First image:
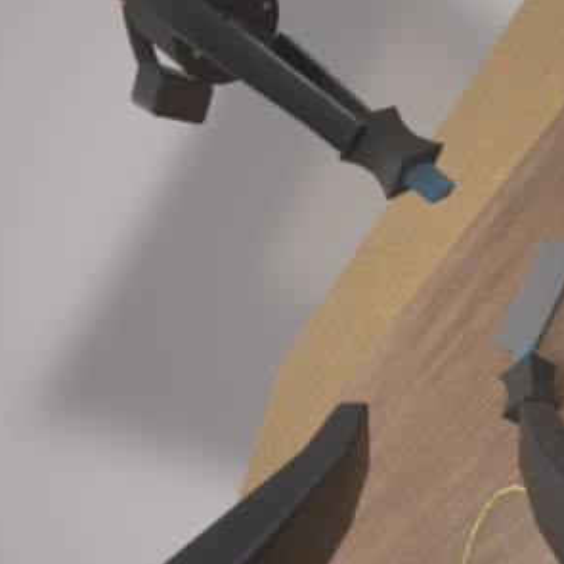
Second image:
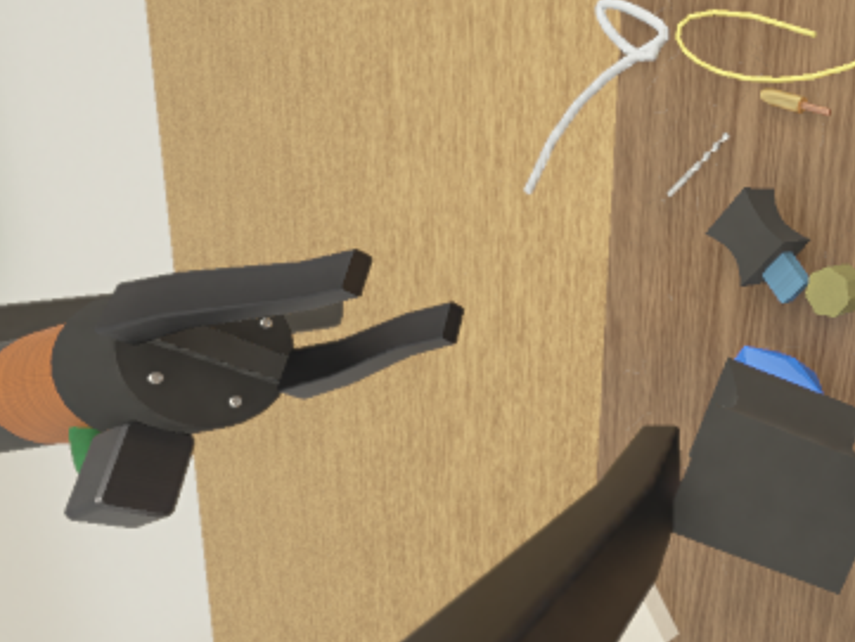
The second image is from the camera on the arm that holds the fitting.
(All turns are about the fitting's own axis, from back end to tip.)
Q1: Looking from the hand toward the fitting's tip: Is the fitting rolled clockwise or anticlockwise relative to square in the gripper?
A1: clockwise
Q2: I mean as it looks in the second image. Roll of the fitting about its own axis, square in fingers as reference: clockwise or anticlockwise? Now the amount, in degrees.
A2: clockwise, 22°
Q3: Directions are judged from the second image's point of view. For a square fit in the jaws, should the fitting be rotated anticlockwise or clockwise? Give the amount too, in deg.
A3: anticlockwise, 22°
